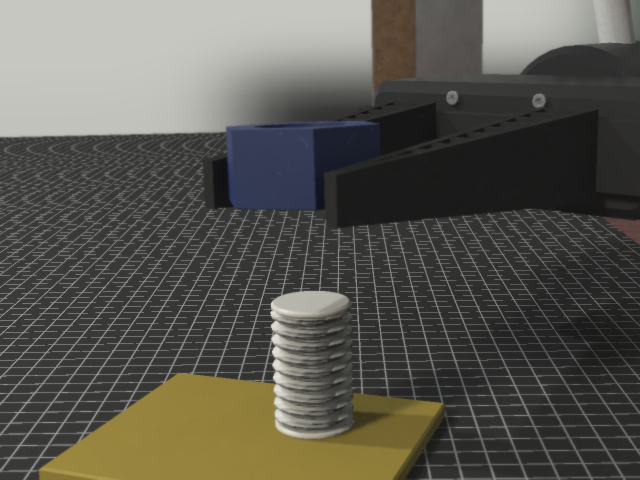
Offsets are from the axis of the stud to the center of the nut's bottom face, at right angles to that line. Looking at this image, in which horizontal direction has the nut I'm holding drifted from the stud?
To the left.
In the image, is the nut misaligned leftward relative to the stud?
Yes
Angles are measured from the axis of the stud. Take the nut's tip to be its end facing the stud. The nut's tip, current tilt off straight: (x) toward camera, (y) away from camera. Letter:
x
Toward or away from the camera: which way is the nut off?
Toward the camera
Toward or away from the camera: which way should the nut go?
Away from the camera
